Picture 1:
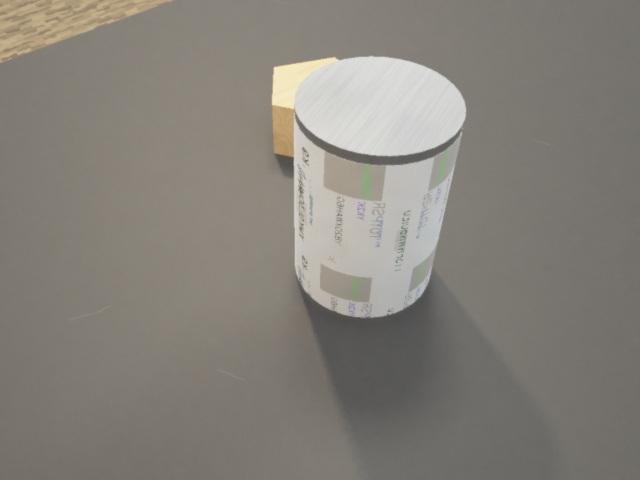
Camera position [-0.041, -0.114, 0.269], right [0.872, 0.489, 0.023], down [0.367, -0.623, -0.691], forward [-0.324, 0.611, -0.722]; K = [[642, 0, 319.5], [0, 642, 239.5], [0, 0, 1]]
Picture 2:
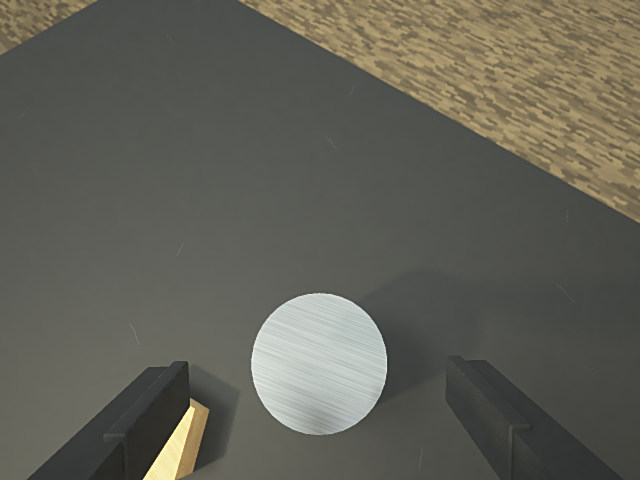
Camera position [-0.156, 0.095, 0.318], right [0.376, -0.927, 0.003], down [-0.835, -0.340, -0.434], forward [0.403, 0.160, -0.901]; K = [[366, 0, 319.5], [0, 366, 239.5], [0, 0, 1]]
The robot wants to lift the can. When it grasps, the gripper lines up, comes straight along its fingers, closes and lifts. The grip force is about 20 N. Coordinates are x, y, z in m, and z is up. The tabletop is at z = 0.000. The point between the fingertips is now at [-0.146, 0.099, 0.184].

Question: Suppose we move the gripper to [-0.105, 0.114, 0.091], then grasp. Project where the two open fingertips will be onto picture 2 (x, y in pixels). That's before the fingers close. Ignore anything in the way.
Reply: [250, 320] and [391, 318]

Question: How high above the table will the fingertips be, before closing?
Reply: 0.091 m

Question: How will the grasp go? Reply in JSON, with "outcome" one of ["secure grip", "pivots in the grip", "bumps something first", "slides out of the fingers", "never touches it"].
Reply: {"outcome": "secure grip"}

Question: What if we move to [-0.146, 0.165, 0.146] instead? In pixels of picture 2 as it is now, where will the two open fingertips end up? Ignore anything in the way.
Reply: [92, 333] and [282, 329]

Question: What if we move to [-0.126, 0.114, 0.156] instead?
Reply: [205, 329] and [405, 325]
